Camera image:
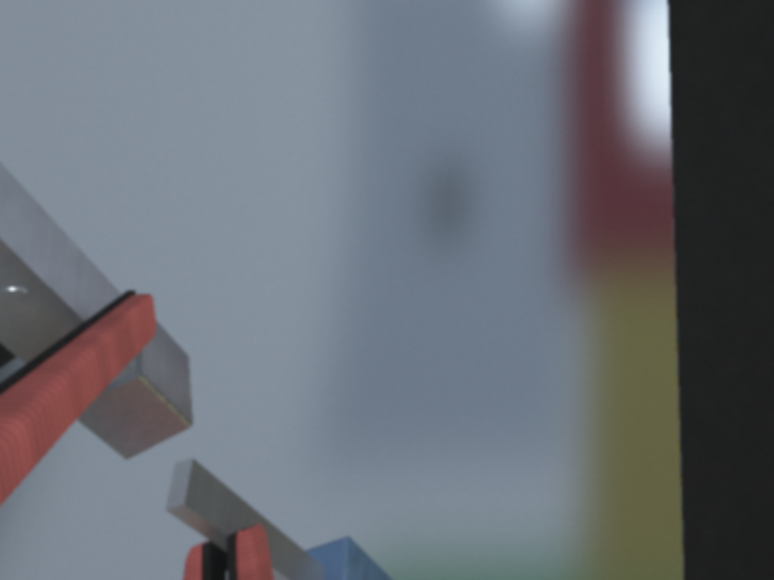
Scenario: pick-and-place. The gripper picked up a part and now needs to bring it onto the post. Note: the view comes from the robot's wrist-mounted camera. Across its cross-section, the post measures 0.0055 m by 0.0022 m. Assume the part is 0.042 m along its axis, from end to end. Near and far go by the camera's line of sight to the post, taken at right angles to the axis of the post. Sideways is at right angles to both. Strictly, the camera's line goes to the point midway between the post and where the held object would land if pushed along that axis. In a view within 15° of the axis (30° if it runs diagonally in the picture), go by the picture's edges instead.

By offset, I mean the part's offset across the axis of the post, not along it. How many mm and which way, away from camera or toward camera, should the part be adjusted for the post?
3.9 mm toward the camera.
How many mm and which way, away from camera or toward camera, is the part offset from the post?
3.9 mm away from the camera.
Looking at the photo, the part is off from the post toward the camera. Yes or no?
No
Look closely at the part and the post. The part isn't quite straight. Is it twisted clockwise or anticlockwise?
anticlockwise
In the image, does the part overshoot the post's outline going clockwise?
No.
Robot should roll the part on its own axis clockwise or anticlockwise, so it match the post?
clockwise
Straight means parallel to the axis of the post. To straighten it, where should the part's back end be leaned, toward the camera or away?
It should be leaned toward the camera.
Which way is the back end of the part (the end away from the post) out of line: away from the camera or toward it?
Away from the camera
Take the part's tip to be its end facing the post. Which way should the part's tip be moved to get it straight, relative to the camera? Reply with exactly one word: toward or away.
away
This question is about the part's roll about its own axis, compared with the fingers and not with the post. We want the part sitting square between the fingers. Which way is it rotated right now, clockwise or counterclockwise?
Right now it's rotated counterclockwise, by 31°.
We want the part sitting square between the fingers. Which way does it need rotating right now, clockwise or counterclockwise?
It needs rotating clockwise, by 31°.
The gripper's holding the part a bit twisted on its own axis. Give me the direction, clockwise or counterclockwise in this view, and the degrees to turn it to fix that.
Clockwise, 31°
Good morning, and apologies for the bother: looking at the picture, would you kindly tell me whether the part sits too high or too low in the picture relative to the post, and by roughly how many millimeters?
Too high, by 4.5 mm
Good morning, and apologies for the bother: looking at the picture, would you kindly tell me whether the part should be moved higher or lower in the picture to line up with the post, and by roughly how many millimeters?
Lower, by 4.5 mm
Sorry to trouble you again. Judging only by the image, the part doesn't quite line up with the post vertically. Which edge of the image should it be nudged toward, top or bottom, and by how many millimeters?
Bottom, 4.5 mm
